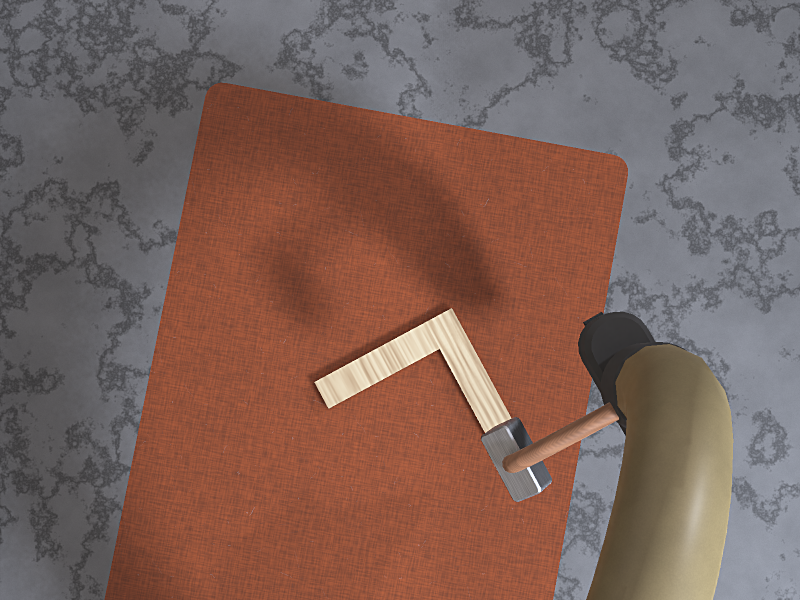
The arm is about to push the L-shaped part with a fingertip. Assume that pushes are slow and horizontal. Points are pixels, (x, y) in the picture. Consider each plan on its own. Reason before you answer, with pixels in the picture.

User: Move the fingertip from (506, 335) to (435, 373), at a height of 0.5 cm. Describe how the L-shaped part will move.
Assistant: Center of mass: (432, 376)
Looking along the push, its line passes 0.1 cm right of the center of mass.
That leaves almost no lever to turn it.
Answer: It slides along with almost no turn.

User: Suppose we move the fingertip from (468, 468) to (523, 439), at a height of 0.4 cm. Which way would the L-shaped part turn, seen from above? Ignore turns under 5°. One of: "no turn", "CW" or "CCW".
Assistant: Center of mass: (432, 376)
Looking along the push, its line passes 9.6 cm right of the center of mass.
Pushing on the right turns it counterclockwise.
Answer: CCW

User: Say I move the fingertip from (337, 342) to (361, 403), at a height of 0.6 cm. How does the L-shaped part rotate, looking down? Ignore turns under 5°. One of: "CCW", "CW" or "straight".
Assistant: Center of mass: (432, 376)
Looking along the push, its line passes 7.5 cm right of the center of mass.
Pushing on the right turns it counterclockwise.
Answer: CCW

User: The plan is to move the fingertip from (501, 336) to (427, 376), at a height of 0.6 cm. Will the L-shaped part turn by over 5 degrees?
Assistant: Center of mass: (432, 376)
Looking along the push, its line passes 0.2 cm right of the center of mass.
That leaves almost no lever to turn it.
Answer: No.

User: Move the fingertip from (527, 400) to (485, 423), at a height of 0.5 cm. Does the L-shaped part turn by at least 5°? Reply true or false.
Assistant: Center of mass: (432, 376)
Looking along the push, its line passes 6.5 cm left of the center of mass.
Pushing on the left turns it clockwise.
Answer: true

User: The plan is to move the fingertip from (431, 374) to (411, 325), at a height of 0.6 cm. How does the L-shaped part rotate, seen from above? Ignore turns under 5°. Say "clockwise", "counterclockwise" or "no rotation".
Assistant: Center of mass: (432, 376)
Looking along the push, its line passes 0.1 cm left of the center of mass.
That leaves almost no lever to turn it.
Answer: no rotation
